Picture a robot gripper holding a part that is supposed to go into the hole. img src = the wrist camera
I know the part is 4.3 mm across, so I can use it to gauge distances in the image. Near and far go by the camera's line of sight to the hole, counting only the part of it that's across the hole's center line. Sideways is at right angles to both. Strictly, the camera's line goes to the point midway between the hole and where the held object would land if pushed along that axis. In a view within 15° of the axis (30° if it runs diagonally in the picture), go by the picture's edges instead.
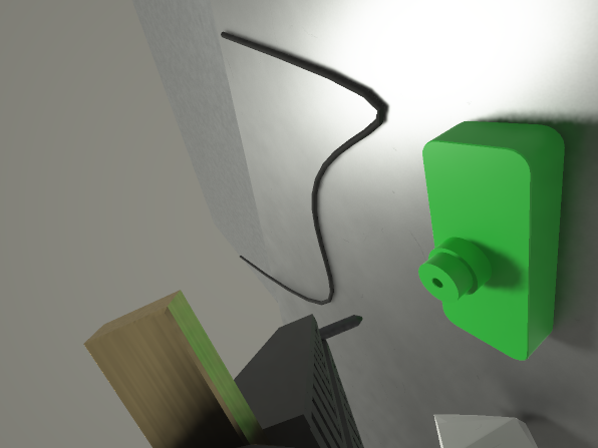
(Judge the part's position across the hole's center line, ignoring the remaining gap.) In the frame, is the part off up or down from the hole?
up
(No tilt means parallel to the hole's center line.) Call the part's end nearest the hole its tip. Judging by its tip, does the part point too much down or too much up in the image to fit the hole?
down
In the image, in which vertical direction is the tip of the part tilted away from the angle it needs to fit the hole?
Down
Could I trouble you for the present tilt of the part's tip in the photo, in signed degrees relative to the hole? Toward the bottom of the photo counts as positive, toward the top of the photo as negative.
+15°
